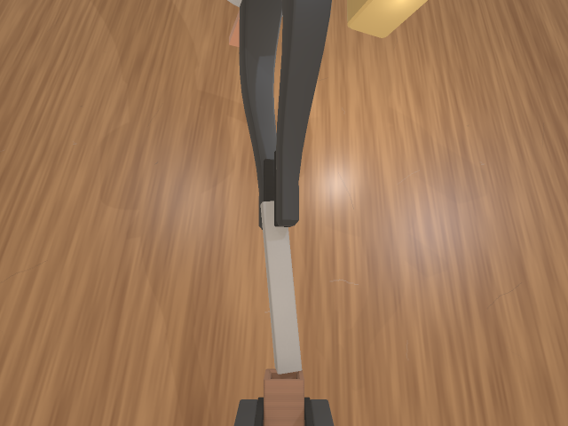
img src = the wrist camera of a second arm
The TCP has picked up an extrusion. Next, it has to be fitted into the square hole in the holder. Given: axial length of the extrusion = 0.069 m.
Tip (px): (288, 368)
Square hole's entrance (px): (283, 374)
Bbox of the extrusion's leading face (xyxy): [274, 362, 302, 374]
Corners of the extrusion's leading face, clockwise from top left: (274, 366), (297, 362), (302, 370), (277, 374)
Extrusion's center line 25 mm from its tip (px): (282, 306)
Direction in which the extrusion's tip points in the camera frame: [0.09, 0.99, -0.10]
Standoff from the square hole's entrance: 0.10 cm
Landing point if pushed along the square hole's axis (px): (288, 370)
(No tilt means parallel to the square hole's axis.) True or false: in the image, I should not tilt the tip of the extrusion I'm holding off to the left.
False
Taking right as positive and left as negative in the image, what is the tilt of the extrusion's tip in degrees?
5°
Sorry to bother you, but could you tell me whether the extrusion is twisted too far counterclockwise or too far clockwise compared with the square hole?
Counterclockwise
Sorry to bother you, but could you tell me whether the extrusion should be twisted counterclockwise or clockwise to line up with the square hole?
Clockwise
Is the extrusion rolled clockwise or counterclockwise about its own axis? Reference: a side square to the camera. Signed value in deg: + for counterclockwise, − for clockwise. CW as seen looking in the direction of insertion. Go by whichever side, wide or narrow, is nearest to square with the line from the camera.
8
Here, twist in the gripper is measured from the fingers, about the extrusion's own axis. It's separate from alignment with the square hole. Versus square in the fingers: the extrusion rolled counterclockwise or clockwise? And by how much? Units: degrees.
13° clockwise
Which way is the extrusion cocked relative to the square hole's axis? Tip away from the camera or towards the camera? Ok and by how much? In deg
5° away
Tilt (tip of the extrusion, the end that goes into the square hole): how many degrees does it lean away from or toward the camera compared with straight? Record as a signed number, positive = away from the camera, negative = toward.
5°
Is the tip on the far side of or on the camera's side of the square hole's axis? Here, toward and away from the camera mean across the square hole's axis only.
Far side
